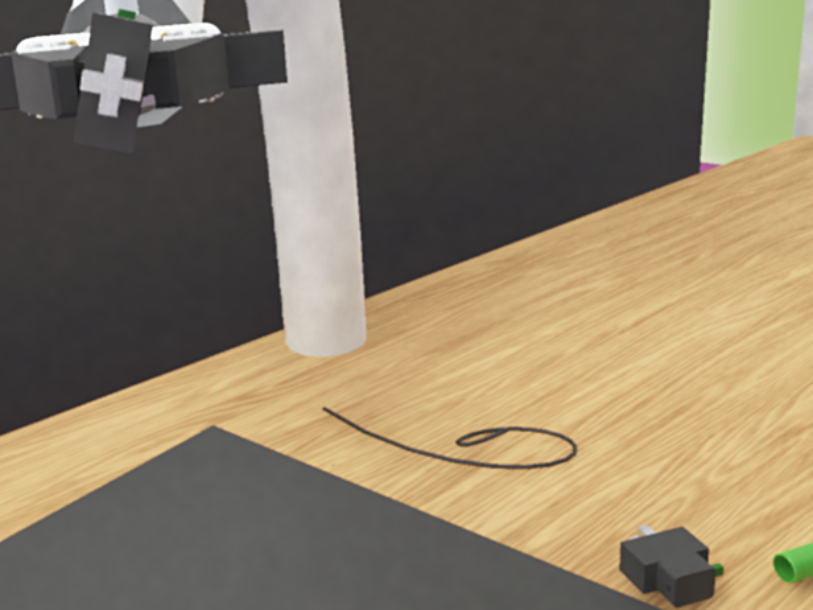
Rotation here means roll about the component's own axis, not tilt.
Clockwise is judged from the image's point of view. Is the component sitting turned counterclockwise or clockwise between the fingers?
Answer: clockwise
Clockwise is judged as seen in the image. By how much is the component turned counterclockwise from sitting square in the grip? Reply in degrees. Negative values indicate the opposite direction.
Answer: -16
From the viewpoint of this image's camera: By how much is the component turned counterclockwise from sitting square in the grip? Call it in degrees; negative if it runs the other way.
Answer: -16
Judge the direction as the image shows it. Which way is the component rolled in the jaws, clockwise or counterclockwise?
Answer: clockwise
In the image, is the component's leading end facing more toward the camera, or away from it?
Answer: toward
